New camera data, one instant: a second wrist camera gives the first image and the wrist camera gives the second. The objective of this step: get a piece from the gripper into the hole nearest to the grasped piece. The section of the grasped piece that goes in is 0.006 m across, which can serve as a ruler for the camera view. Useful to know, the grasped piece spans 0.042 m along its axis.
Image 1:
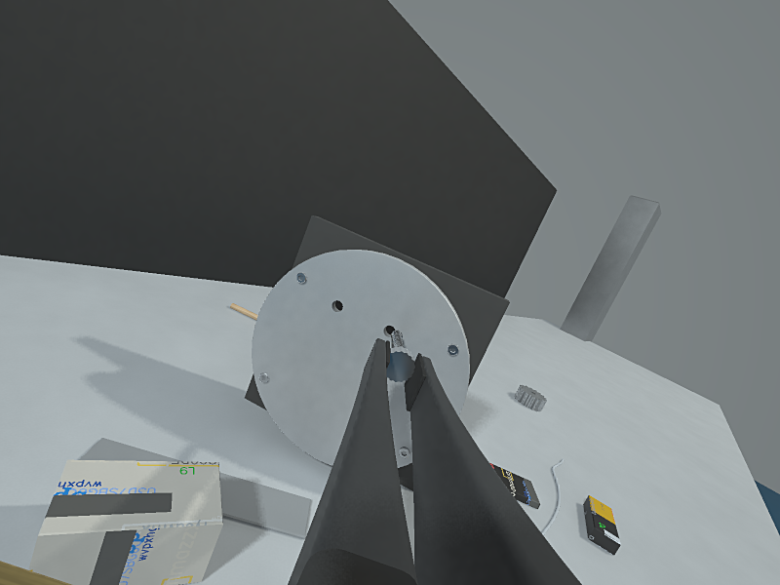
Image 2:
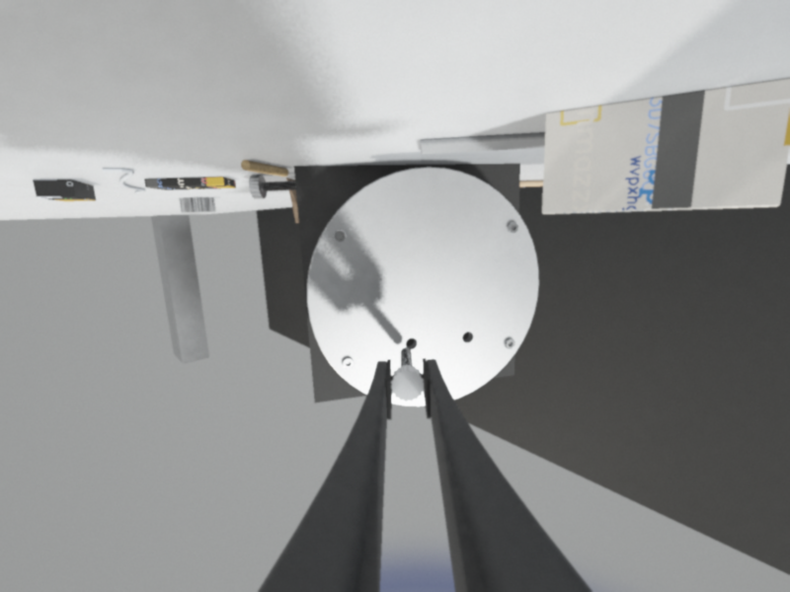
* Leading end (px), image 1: (396,335)
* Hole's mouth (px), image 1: (389,331)
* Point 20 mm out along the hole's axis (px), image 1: (380,339)
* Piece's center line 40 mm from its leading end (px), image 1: (398,364)
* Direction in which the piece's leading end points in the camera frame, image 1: [0.01, -0.20, 0.98]
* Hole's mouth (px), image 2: (411,343)
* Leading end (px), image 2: (405,352)
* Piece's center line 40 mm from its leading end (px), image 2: (407,383)
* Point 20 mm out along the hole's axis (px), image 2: (422,355)
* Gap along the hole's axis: 7.1 mm
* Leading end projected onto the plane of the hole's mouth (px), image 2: (402,348)
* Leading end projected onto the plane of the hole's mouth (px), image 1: (399,332)
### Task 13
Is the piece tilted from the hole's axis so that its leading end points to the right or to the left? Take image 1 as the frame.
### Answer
Left
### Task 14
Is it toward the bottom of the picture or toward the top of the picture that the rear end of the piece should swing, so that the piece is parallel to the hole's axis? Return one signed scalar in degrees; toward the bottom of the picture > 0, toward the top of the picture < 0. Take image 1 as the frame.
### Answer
-6
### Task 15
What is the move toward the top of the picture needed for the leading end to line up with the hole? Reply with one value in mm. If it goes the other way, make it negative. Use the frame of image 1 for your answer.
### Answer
+0.2
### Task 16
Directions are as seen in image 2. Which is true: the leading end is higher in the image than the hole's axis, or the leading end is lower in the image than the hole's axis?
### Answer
Lower
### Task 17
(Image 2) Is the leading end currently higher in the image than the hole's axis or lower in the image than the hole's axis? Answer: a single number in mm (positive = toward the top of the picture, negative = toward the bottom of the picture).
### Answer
-2.2
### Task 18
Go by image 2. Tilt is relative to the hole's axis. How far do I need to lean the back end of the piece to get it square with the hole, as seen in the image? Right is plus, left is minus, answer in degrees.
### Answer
14°
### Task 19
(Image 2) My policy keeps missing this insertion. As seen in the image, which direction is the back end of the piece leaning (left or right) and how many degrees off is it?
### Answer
Left, 14 degrees
